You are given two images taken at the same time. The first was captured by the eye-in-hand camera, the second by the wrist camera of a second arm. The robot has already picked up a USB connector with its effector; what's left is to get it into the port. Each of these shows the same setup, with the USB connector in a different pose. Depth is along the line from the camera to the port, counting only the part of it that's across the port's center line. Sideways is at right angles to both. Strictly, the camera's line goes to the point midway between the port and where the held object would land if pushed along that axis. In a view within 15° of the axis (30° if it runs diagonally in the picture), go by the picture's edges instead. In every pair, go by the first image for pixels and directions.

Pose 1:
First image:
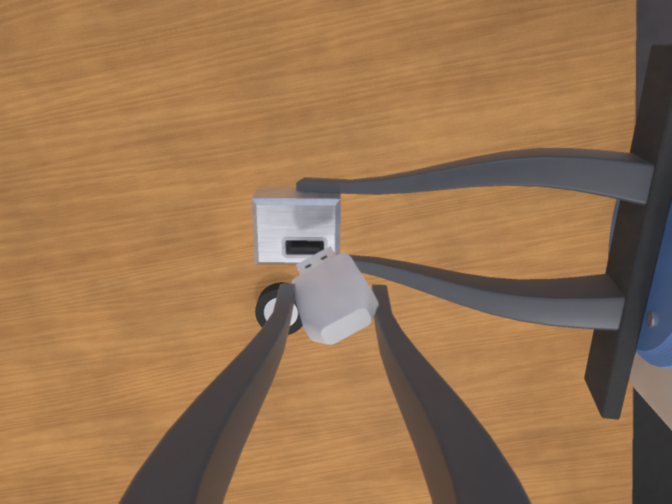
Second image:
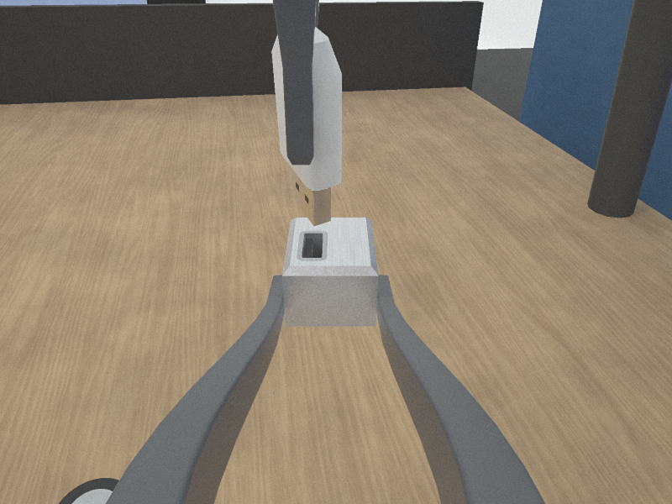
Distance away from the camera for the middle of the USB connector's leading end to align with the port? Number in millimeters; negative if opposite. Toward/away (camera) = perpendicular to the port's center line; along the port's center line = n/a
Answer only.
0.8
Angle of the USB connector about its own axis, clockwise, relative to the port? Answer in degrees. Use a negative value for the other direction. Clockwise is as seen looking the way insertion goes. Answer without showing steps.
-26
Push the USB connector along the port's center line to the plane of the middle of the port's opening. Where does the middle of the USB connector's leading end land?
(317, 247)

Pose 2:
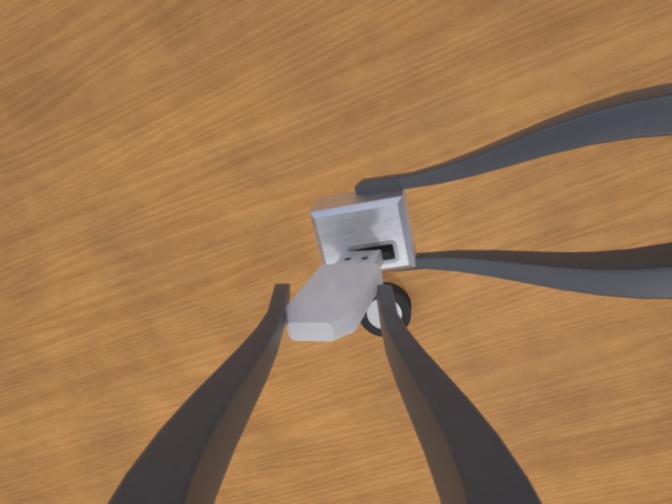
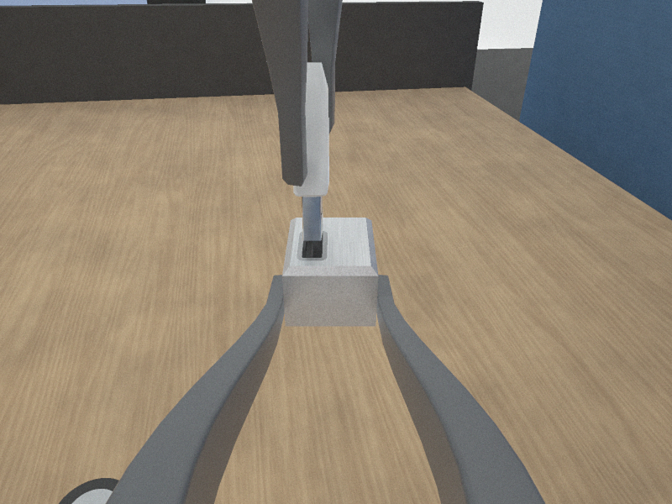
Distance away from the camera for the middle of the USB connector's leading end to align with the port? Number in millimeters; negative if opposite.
-1.1
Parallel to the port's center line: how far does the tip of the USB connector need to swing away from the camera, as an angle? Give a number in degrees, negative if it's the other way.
5
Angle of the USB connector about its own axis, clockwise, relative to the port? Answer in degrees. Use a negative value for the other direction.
1
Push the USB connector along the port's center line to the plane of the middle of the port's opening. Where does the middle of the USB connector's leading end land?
(363, 255)

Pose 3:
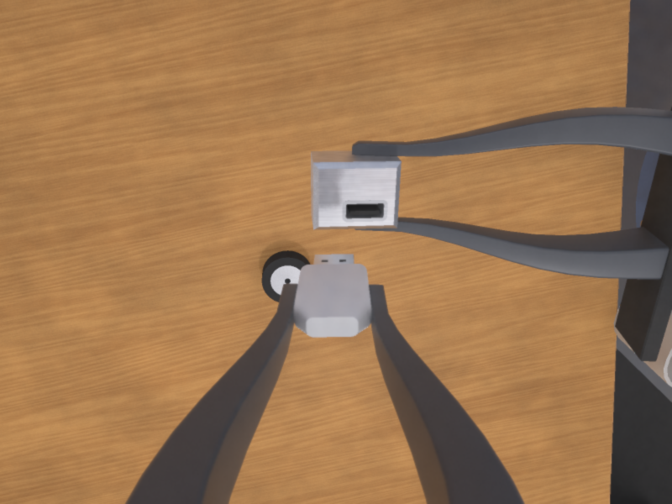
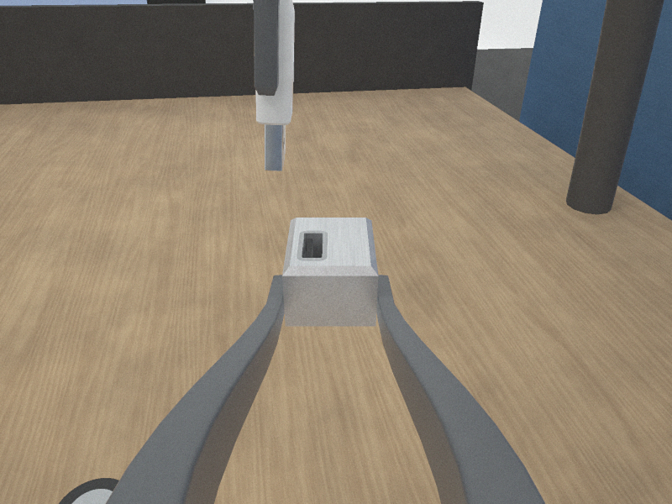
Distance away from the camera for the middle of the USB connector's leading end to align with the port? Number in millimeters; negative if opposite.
-5.9
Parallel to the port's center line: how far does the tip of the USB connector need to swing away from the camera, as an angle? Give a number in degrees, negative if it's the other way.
-5
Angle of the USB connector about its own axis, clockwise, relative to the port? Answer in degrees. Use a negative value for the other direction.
-2
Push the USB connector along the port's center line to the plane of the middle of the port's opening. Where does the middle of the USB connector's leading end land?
(329, 239)

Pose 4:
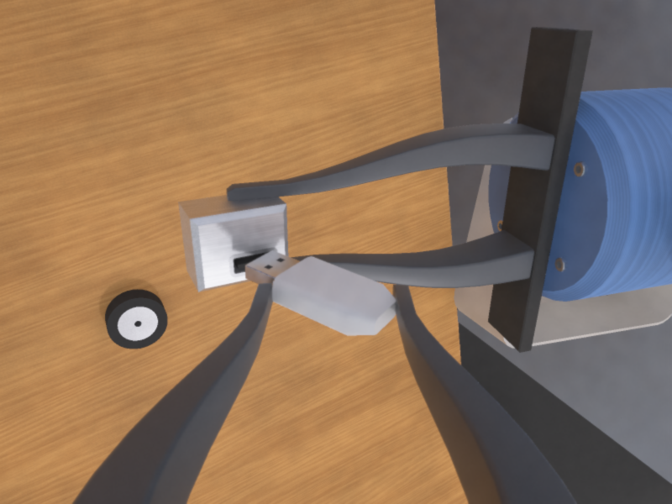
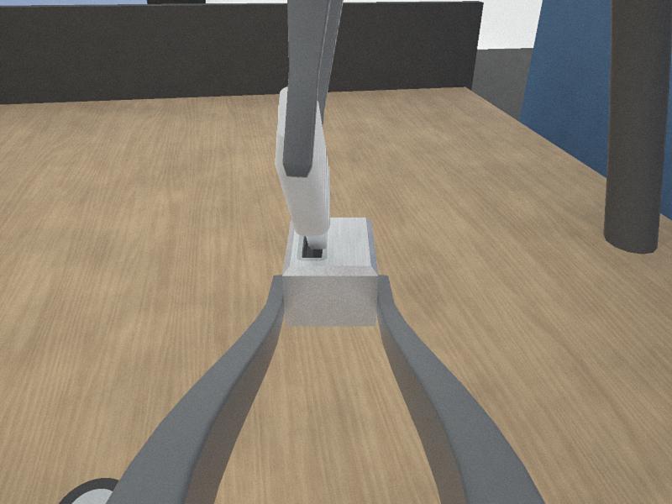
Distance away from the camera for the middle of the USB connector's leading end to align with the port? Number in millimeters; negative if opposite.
1.4
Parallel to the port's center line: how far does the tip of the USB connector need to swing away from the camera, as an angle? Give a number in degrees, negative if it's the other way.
21
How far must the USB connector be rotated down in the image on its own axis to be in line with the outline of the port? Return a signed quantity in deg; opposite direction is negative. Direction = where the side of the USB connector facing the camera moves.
1
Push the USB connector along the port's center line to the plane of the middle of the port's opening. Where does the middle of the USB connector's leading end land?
(253, 257)

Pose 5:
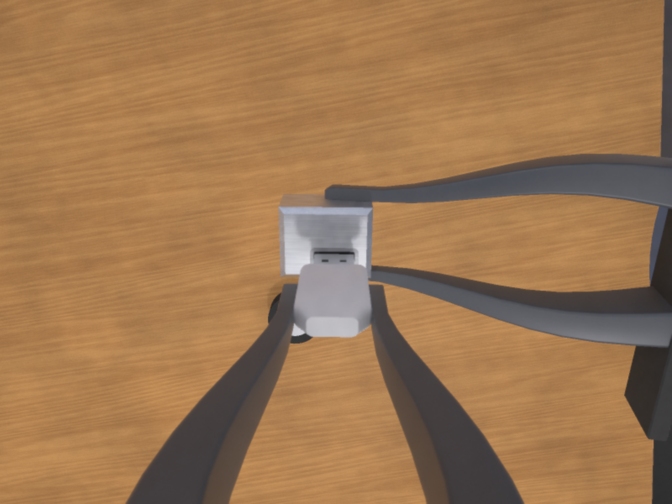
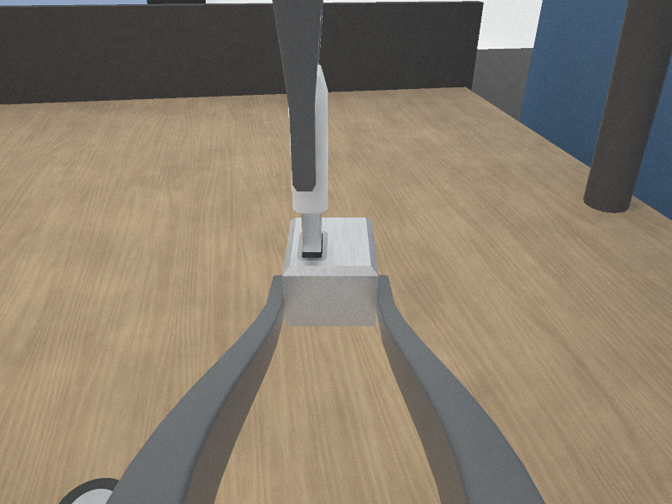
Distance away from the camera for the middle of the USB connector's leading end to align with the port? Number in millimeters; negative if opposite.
0.0
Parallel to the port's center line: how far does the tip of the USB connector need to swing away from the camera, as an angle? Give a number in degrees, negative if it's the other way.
0
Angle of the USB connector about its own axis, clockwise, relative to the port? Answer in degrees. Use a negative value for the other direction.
0
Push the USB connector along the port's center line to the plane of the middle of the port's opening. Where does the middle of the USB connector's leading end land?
(334, 259)
